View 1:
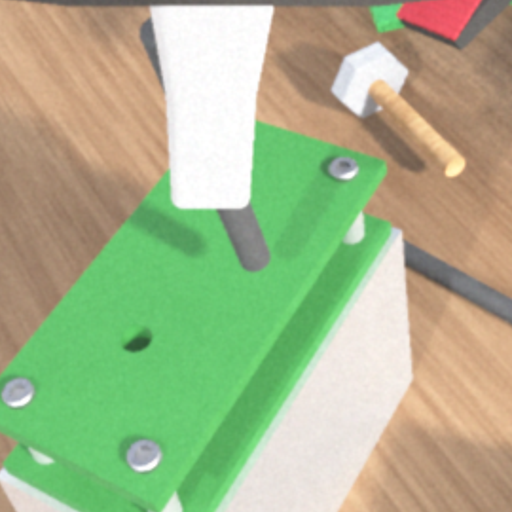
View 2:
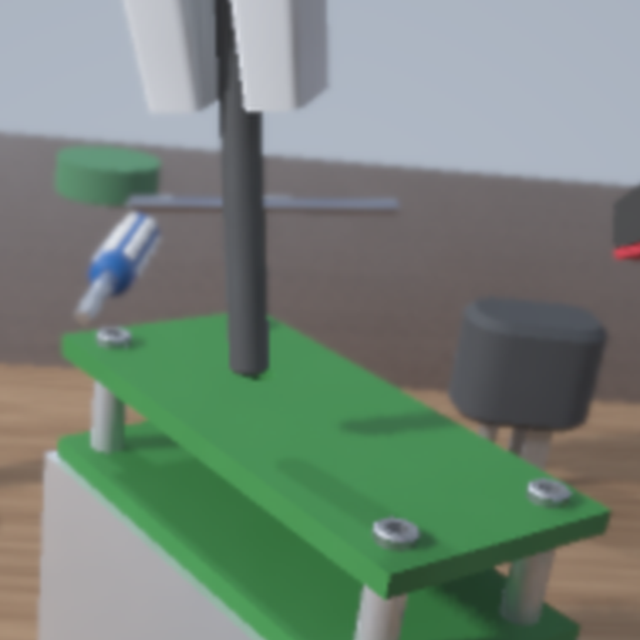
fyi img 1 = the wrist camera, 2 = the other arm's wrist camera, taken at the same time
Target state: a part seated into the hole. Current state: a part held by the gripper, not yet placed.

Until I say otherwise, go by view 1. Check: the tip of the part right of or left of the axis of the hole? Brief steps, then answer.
Tip at (255, 259), hole at (136, 338)
Gap along the axis ≈ 8.7 mm
Pushed straight in, it lands at (262, 293)
Its miss has a component of 134.2 px right
Scale that way ≈ 6.17 px/mm
Offset = 134.2 / 6.17 = 21.8 mm
Answer: Right

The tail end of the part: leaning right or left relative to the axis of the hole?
Left

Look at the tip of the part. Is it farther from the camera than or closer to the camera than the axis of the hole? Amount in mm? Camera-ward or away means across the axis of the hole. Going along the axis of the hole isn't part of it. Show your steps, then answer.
View 1: tip at (255, 259), hole at (136, 338)
View 2: tip at (249, 372), hole at (257, 373)
Let g be the gap along the axis, d the offset away from view 1's camera, and s the offset to the right in view 1
s ≈ 21.7 mm
In view 1 it looks 5.2 mm out along the axis: 0.61 g + 0.79 d - 0.07 s = 5.2
In view 2 it looks 0.1 mm out along the axis: 0.93 g - 0.05 d - 0.36 s = 0.1
Solving: g = 8.6 mm, d = 1.9 mm
Answer: Farther, 1.9 mm

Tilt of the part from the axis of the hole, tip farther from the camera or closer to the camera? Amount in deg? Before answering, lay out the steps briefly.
If it were straight, the part would be seen about 40° from end-on
It's seen about 31° from end-on
Its tail end leans 40 - 31 = 9° closer to the camera, so its tip points farther from the camera
Answer: Farther, 9°

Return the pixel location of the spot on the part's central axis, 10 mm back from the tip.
(242, 228)

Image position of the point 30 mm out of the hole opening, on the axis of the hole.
(93, 216)

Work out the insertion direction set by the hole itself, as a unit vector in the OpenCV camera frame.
[0.16, 0.70, 0.70]

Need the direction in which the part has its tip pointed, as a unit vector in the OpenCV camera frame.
[0.23, 0.55, 0.81]

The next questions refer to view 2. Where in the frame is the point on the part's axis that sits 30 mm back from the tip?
(240, 120)

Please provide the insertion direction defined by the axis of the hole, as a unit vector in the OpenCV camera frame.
[-0.10, 0.89, 0.44]

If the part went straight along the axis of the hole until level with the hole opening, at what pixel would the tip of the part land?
(242, 435)
